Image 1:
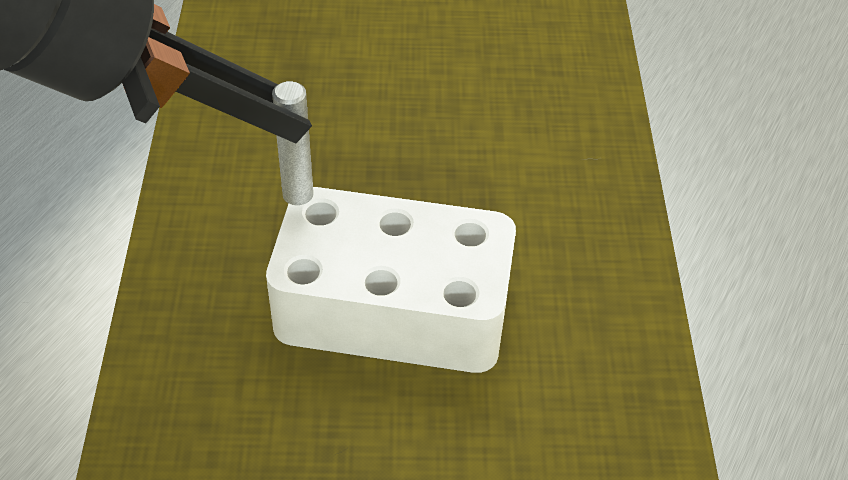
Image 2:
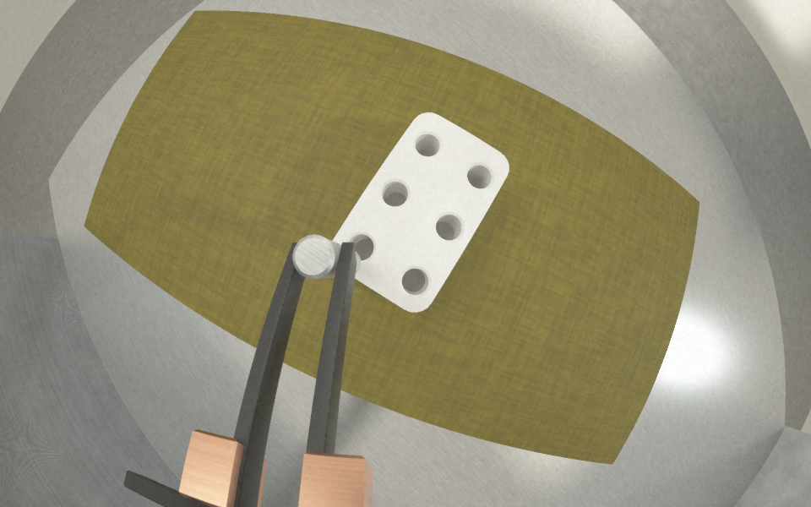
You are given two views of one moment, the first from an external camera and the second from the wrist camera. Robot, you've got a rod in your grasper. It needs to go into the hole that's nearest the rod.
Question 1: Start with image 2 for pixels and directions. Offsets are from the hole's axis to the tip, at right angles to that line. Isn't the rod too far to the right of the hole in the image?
No

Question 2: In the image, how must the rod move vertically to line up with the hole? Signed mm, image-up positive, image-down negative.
+10 mm
